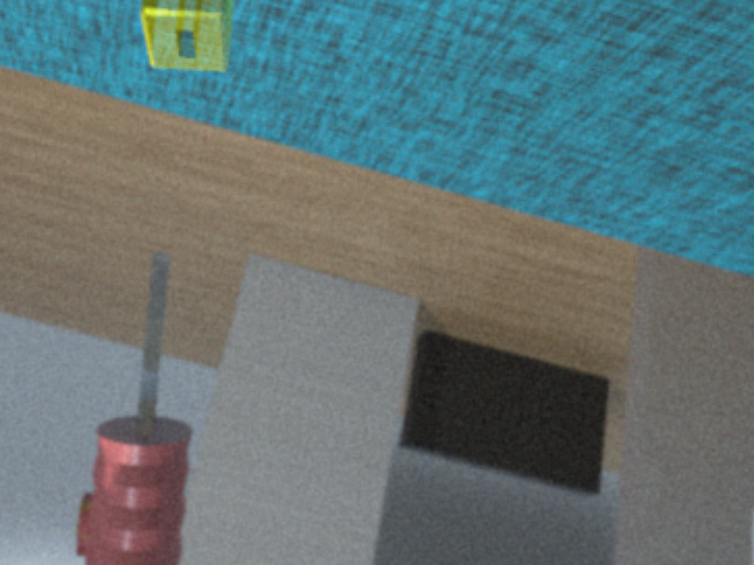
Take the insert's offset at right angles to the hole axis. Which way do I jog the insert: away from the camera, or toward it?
toward
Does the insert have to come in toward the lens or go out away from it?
in
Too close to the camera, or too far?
Too far.
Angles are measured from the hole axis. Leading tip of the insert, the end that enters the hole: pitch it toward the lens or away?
Away
